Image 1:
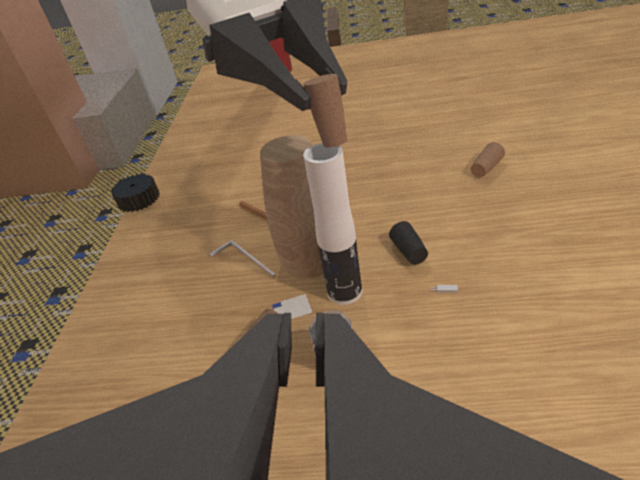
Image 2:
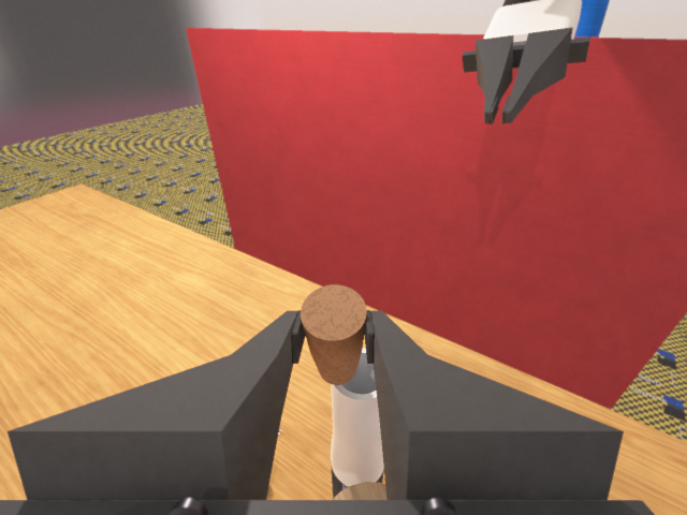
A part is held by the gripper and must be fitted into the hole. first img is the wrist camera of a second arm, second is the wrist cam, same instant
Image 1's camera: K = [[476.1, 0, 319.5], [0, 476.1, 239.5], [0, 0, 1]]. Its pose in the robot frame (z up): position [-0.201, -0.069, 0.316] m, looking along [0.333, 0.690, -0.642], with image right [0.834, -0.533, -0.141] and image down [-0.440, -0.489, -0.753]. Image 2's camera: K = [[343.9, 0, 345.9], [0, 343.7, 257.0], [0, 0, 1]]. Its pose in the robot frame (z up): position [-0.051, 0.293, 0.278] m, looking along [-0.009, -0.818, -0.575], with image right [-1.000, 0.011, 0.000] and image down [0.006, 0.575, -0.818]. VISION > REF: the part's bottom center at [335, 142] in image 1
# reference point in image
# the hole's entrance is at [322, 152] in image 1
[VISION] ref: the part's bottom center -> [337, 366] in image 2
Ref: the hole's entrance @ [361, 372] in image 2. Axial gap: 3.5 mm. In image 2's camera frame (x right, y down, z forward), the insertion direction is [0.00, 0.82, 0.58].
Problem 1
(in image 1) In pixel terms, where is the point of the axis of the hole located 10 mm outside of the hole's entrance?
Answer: [320, 139]

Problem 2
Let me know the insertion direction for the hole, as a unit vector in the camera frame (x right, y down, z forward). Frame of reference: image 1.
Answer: [0.14, 0.75, 0.64]

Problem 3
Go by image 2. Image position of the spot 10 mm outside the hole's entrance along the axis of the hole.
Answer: [361, 357]

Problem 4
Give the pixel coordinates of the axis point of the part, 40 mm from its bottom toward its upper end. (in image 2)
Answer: [334, 318]

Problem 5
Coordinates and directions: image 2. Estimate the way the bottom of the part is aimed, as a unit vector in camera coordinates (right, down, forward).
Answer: [0.01, 0.67, 0.74]

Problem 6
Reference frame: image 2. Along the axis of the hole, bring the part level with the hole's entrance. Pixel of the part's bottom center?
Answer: [337, 370]

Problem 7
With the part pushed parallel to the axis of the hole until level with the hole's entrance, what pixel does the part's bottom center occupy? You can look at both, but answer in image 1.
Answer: [335, 147]

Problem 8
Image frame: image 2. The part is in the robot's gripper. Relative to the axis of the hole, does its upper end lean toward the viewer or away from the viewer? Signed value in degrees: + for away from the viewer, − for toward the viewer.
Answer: -13

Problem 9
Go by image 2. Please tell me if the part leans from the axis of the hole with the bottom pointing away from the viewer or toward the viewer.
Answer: Away

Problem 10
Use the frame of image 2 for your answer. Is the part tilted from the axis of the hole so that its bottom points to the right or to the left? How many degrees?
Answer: Right, 1 deg

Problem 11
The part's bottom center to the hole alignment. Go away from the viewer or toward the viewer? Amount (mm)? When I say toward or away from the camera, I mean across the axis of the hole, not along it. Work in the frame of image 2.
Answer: Toward, 1 mm

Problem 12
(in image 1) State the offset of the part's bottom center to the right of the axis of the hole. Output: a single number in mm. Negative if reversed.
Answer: 10

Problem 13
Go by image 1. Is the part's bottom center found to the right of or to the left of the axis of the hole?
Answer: Right
